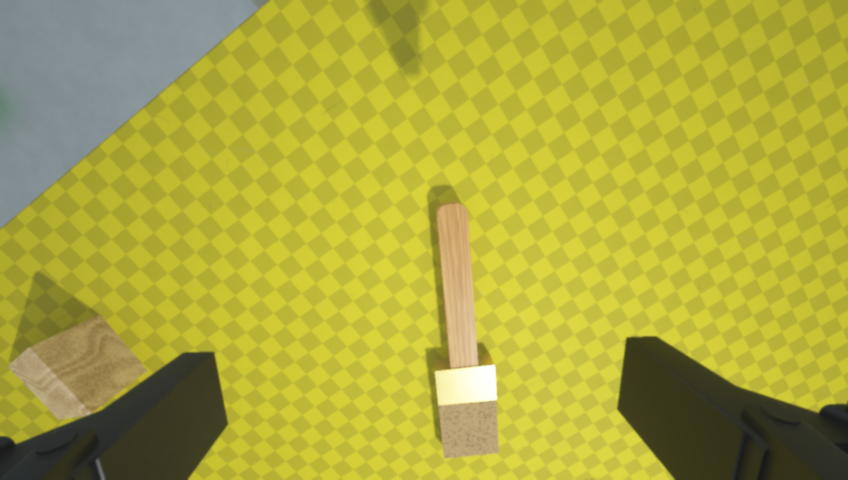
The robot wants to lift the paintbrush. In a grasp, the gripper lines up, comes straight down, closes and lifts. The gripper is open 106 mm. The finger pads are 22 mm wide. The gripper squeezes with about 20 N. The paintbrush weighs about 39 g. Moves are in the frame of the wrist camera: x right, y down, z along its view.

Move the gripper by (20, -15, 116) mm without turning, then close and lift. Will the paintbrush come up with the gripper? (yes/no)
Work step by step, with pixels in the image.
Open fingertips: (371, 279) and (539, 273)
Their height above the table: 7 mm
Way in: clear.
The fingers overlap it by 5 mm from their tips.
Width at the pads: 19 mm
Once gripped, the pads press on it head-on.
Weight: about 39 g
Center of mass: (463, 358), 59 mm horizontally from the middle of where it's gripped
The pads can hold that.
Answer: yes

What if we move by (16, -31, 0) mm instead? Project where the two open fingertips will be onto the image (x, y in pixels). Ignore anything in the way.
(284, 270) and (681, 258)

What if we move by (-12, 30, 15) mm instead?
(212, 465) and (554, 451)

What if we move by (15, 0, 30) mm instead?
(317, 349) and (611, 339)
